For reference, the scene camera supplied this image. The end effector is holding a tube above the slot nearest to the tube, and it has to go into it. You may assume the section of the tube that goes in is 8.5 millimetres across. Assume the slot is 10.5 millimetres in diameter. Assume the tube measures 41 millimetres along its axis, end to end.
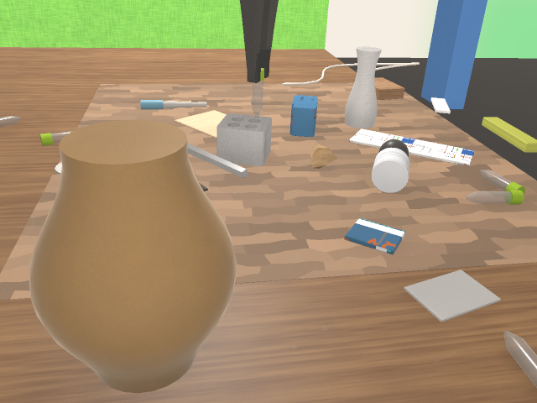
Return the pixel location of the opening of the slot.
[254, 120]
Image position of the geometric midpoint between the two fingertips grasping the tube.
[258, 79]
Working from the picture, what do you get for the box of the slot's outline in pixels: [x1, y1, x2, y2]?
[248, 118, 260, 122]
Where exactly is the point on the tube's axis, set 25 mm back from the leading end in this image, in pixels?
[257, 88]
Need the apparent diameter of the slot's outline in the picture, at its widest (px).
12 px
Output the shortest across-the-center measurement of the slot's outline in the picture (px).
4 px
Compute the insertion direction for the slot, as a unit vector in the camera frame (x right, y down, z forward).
[-0.04, 0.89, 0.45]
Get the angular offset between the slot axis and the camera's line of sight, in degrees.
71 degrees
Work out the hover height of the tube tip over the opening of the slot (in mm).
2.0 mm
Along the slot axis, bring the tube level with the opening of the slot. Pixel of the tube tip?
[256, 119]
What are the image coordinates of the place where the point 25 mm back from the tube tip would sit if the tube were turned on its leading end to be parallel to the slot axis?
[257, 88]
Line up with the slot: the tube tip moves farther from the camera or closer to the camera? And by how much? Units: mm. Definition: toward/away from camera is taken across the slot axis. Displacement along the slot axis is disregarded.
Can't tell exactly from this view: somewhere between 11.0 mm closer and 1.0 mm farther. I'd look again from closer, or from another side.
